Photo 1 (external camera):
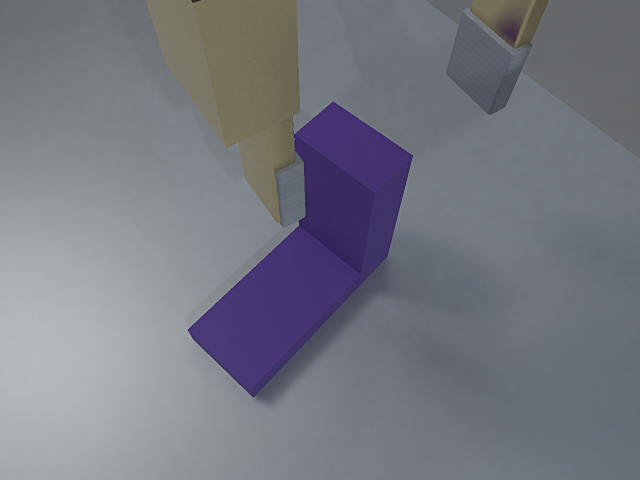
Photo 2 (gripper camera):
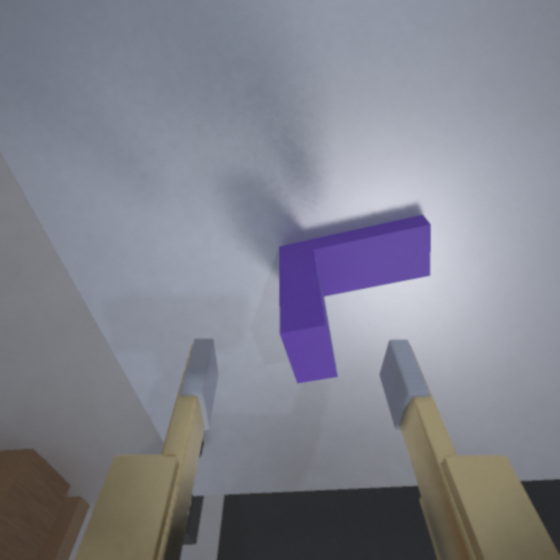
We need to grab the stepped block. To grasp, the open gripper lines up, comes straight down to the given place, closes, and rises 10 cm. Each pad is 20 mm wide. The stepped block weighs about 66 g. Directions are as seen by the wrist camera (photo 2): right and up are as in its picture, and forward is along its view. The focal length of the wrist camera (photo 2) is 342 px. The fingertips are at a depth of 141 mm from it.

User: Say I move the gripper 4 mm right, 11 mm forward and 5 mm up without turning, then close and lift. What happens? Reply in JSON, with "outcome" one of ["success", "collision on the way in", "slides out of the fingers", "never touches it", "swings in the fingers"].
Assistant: {"outcome": "success"}
